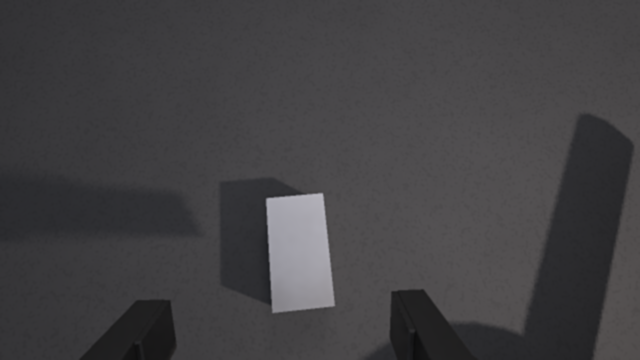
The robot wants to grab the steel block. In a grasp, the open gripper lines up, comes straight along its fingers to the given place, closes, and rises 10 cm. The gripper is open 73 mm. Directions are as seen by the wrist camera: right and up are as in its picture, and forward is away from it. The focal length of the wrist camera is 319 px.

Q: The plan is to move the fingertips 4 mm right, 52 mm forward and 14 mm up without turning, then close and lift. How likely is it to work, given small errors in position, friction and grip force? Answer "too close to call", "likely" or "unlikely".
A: unlikely
